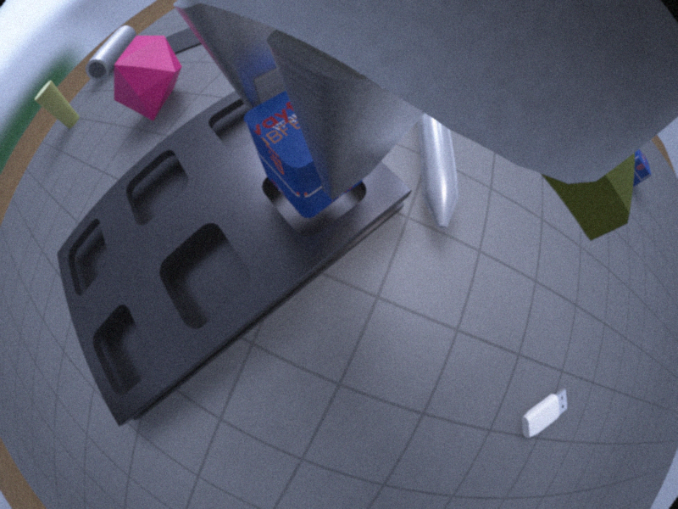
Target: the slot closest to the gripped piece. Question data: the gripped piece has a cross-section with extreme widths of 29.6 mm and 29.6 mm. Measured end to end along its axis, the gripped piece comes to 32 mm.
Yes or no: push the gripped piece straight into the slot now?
Yes. It's lined up and straight, so guide it straight in.
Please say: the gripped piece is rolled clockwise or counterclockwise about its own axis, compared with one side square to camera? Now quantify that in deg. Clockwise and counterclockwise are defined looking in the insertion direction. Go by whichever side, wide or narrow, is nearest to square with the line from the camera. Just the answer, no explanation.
Counterclockwise, 32 deg
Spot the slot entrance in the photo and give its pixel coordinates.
(313, 186)
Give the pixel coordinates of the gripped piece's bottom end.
(313, 173)
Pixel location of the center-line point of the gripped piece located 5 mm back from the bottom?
(312, 166)
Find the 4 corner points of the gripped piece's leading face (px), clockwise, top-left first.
(262, 171), (320, 134), (367, 178), (306, 222)
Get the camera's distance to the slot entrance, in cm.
11.1 cm
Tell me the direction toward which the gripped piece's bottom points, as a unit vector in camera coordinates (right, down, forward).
[0.00, 0.25, 0.97]
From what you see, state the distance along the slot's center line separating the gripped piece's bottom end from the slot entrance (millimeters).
9.0 mm
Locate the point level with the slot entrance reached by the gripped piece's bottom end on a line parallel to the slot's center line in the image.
(315, 185)
